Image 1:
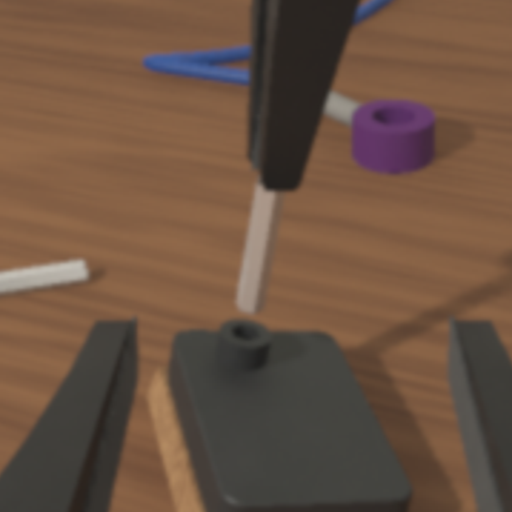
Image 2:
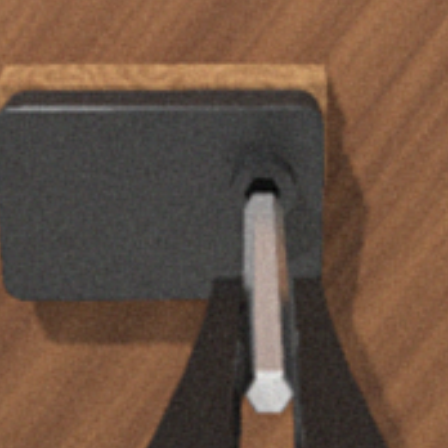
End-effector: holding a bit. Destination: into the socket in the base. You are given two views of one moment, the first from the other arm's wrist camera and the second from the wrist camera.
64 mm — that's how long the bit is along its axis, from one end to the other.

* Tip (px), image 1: (249, 307)
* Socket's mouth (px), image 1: (245, 332)
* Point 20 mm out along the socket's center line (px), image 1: (257, 264)
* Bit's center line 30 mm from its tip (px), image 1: (268, 203)
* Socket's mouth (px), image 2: (263, 193)
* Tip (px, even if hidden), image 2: (263, 208)
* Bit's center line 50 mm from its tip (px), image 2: (267, 340)
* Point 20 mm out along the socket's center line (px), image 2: (264, 235)
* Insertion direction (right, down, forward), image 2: [-0.02, -0.27, 0.96]
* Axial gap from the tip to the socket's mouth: 7.4 mm
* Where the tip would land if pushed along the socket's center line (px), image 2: (262, 193)
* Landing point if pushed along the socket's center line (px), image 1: (245, 332)
